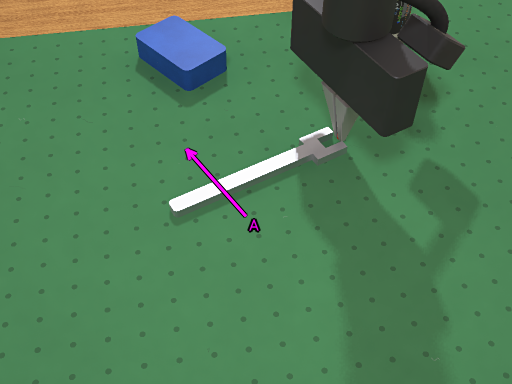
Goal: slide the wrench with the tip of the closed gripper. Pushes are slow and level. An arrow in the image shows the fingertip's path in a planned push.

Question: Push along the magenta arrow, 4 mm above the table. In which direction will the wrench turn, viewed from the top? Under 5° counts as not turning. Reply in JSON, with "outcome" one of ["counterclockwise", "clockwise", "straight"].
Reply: {"outcome": "clockwise"}
